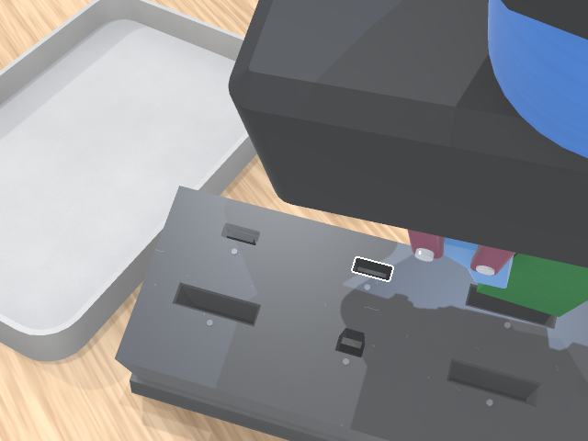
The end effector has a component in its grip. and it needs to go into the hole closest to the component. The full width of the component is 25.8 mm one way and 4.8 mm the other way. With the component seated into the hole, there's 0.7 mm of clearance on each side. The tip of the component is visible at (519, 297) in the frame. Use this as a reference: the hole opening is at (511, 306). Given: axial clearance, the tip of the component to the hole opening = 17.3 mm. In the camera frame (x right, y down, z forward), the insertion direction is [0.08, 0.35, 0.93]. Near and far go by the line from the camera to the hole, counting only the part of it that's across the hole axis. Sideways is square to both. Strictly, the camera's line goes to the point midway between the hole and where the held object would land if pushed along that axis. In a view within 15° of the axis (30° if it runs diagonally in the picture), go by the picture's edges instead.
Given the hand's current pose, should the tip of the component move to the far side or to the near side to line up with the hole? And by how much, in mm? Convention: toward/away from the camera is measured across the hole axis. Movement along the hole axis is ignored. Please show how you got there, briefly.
Tip at (519, 297), hole at (511, 306)
Gap along the axis ≈ 17.3 mm
Pushed straight in, it lands at (510, 312)
Its miss has a component of 6.0 px to the near side
Scale that way ≈ 2.98 px/mm
Offset = 6.0 / 2.98 = 2.0 mm
Answer: 2.0 mm to the far side
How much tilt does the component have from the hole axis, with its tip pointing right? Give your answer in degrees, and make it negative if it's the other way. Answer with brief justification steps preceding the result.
Tip at (519, 297)
30 mm back along its center line: (552, 272)
If it were straight, that would be at (536, 266)
The difference has a component of 16.3 px right
At about 3.84 px/mm, that's 16.3 / 3.84 = 4.2 mm
Its tail end leans asin(4.2 / 30) = 8° that way, so its tip points left
Answer: -8
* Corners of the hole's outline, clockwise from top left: (472, 285), (556, 308), (552, 326), (467, 303)
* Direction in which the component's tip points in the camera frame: [-0.05, 0.30, 0.95]
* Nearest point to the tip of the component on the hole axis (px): (520, 290)
